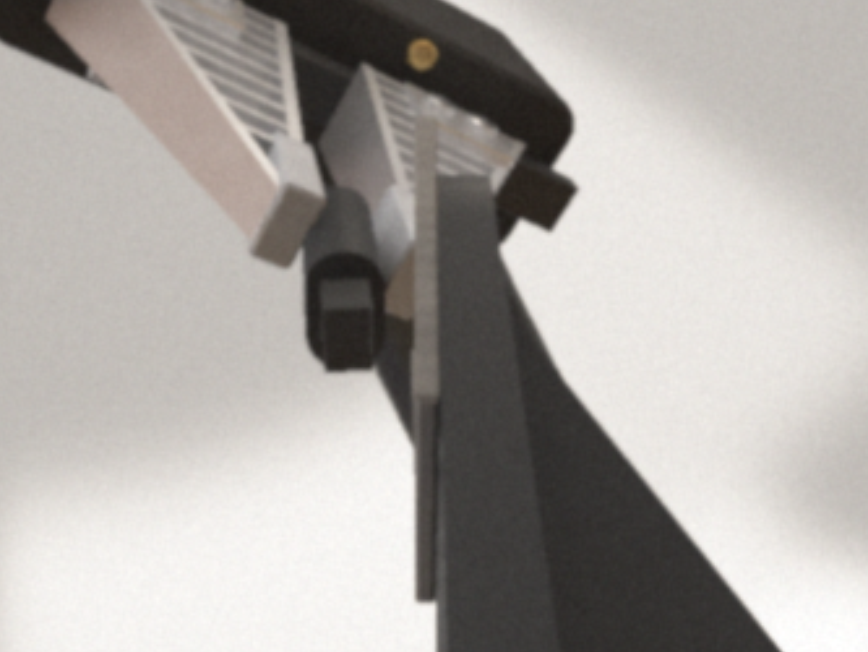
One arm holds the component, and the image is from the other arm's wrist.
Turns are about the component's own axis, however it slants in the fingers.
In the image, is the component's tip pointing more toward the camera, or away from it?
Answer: toward
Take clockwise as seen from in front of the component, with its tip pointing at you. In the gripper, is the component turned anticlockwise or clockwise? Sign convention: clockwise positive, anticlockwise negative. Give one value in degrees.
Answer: -29
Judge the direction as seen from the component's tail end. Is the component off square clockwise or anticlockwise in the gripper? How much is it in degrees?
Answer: clockwise, 29°
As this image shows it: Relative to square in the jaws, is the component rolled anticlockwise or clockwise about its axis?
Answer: anticlockwise
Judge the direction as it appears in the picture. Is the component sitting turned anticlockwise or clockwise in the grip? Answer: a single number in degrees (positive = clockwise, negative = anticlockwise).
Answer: -29
